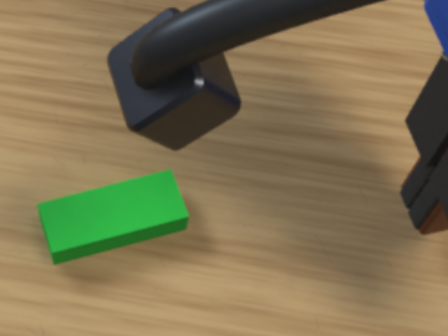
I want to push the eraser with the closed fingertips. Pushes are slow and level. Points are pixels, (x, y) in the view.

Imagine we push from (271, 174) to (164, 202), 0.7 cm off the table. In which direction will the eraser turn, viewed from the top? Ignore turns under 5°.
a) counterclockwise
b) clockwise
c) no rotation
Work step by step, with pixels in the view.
In the view, it goes mostly left.
The center of mass is at (112, 216).
The push's line passes through the center of mass.
Pushing left, through the center of mass, slides it with almost no turn.
Answer: c
